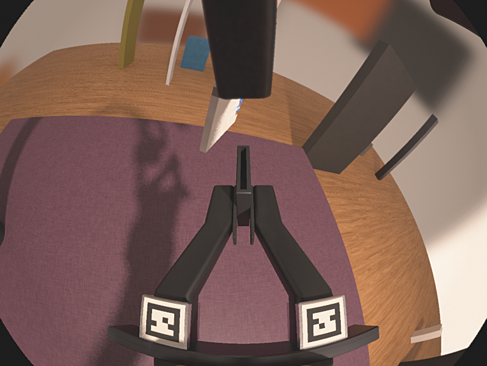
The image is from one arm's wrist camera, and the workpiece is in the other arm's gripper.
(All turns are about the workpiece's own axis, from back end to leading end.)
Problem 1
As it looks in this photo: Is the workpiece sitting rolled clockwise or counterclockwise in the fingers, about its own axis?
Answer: Clockwise
